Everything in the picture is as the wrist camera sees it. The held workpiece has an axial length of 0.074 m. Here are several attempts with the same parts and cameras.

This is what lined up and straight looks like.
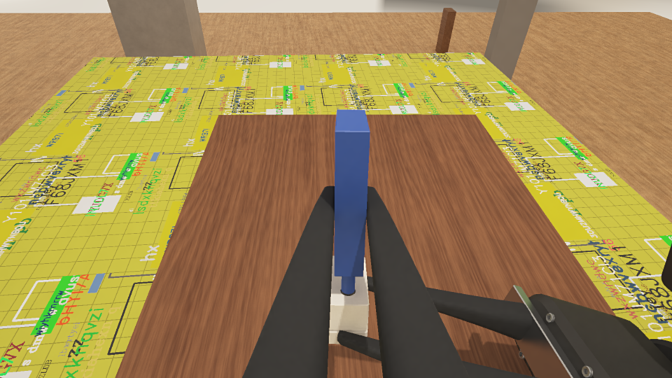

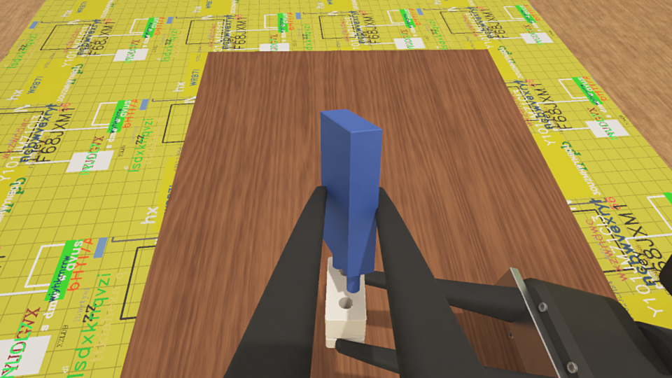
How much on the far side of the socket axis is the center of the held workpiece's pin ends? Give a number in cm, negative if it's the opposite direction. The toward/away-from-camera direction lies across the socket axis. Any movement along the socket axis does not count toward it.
0.22
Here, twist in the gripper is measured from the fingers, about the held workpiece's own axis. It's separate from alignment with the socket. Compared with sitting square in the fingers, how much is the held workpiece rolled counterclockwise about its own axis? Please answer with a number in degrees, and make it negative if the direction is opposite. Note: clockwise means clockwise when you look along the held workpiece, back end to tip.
21
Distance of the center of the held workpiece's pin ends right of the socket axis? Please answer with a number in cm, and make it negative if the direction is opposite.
-0.02
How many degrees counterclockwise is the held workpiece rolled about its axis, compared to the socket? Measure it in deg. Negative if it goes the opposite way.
21
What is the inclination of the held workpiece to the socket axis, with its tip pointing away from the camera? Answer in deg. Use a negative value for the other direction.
-13
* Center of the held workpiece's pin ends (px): (345, 277)
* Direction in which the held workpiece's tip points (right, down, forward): [-0.01, 0.91, 0.42]
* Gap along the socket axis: 0.33 cm

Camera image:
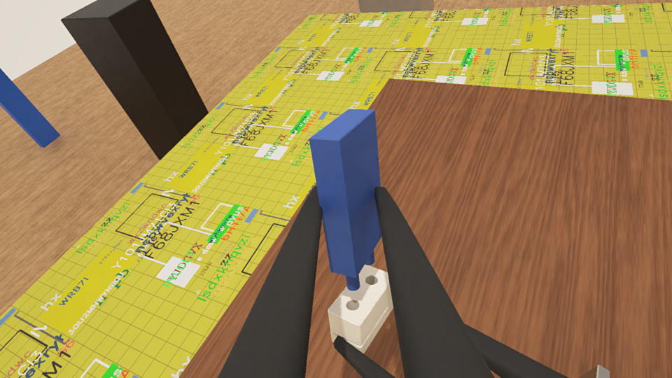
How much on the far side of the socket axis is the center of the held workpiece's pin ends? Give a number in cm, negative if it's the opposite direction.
-0.01
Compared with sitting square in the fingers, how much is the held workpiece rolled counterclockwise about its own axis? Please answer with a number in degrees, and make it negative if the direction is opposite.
-25
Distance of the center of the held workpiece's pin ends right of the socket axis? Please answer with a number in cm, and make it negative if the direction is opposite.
0.00
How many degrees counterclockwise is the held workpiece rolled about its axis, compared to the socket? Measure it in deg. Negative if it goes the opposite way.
8
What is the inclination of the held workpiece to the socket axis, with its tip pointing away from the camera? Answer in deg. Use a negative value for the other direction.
-3
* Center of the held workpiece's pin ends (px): (361, 274)
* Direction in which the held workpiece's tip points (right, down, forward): [0.12, 0.87, 0.47]
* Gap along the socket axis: 1.19 cm

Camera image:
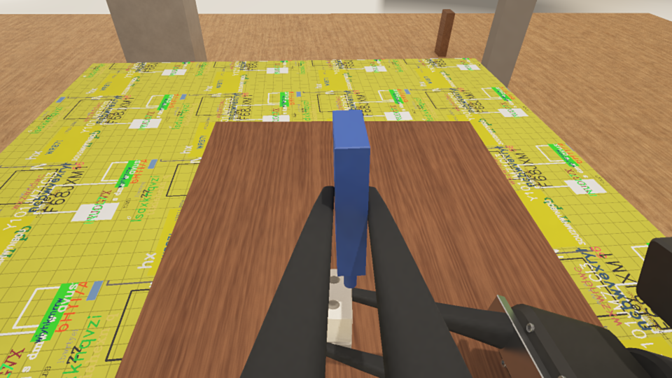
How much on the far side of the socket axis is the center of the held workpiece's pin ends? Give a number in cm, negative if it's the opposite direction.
0.31
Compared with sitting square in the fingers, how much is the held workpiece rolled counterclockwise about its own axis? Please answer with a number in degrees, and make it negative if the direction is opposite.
3
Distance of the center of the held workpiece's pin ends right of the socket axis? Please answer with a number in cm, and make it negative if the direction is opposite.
0.73
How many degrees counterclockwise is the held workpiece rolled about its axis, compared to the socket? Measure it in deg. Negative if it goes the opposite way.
3
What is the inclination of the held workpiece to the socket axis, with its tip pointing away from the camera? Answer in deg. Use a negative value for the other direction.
9
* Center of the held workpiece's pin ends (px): (349, 269)
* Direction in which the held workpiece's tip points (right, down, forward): [0.02, 0.83, 0.55]
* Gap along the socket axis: 1.05 cm

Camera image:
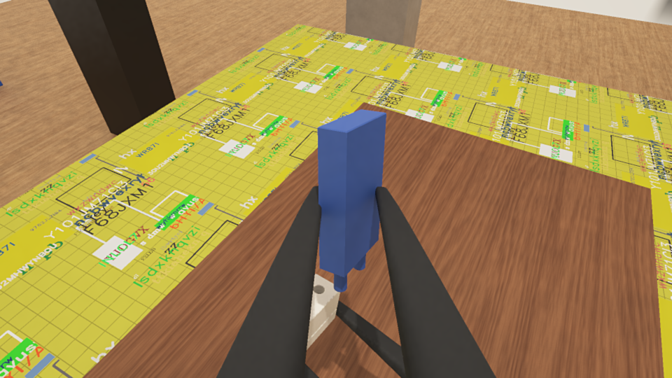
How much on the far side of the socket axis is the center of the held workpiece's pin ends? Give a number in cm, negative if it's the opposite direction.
-0.60
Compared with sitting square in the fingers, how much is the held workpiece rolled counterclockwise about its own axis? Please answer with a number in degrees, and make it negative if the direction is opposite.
-29
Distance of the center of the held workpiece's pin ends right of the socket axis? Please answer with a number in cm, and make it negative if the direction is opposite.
1.79
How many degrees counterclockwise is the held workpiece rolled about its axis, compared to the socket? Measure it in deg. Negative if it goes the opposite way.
2
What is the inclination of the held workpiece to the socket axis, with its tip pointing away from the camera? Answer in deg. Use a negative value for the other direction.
-4
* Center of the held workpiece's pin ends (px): (350, 277)
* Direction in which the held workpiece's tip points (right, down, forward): [-0.01, 0.91, 0.42]
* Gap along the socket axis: 2.48 cm

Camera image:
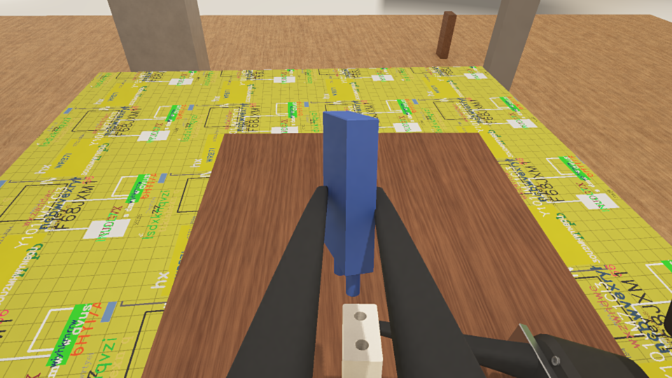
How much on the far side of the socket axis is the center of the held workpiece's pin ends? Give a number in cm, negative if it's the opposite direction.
-0.07
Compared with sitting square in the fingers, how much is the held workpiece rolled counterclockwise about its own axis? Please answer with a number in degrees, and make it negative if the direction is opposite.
18
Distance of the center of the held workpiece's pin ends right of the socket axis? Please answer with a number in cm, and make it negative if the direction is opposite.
-0.77
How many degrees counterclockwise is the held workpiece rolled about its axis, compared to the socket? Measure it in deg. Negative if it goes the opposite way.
18
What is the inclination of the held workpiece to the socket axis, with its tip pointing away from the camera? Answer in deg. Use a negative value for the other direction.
-8
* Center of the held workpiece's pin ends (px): (346, 282)
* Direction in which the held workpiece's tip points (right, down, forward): [0.00, 0.96, 0.29]
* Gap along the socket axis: 2.78 cm
